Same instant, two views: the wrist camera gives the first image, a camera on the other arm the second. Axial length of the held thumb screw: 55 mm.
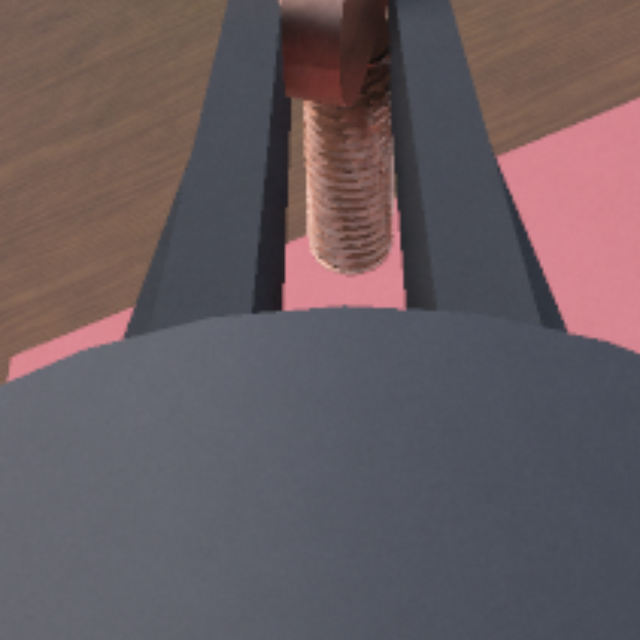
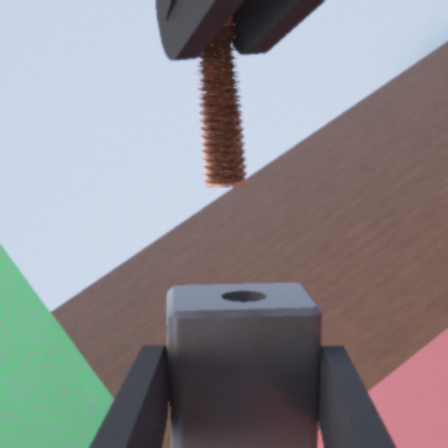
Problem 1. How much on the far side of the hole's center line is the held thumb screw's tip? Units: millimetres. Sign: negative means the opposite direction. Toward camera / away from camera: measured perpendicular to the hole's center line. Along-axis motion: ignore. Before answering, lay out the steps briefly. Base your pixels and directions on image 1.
Image 1: tip at (351, 243), hole at (346, 432)
Image 2: tip at (226, 183), hole at (243, 296)
Let g be the gap along the axis, d the offset away from image 1's camera, and s the offset to the right in image 1
s ≈ -2.1 mm
In image 1 it looks 20.7 mm out along the axis: 0.59 g + 0.81 d + 0.01 s = 20.7
In image 2 it looks 25.0 mm out along the axis: 0.97 g + 0.24 d + 0.06 s = 25.0
Solving: g = 23.9 mm, d = 8.2 mm
Answer: 8.2
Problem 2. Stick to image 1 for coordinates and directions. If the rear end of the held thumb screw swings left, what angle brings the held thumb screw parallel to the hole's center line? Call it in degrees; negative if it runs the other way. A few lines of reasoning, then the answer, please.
Tip at (351, 243)
30 mm back along its center line: (348, 56)
If it were straight, that would be at (373, 46)
The difference has a component of 24.0 px left
At about 9.56 px/mm, that's 24.0 / 9.56 = 2.5 mm
Its rear end leans asin(2.5 / 30) = 5° that way, so its tip points right
Answer: -5
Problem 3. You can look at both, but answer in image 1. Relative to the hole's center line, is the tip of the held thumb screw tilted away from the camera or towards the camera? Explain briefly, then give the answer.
Tip at (351, 243)
30 mm back along its center line: (348, 56)
If it were straight, that would be at (373, 46)
The difference has a component of 12.2 px towards the camera
At about 6.19 px/mm, that's 12.2 / 6.19 = 2.0 mm
Its rear end leans asin(2.0 / 30) = 4° that way, so its tip points away from the camera
Answer: away
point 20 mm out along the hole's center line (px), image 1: (360, 323)
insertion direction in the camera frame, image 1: [-0.07, 0.81, 0.59]
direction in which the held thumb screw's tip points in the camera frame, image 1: [0.03, 0.77, 0.63]
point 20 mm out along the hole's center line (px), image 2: (243, 205)
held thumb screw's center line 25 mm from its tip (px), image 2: (217, 63)
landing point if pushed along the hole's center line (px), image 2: (226, 288)
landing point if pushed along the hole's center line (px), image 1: (335, 375)
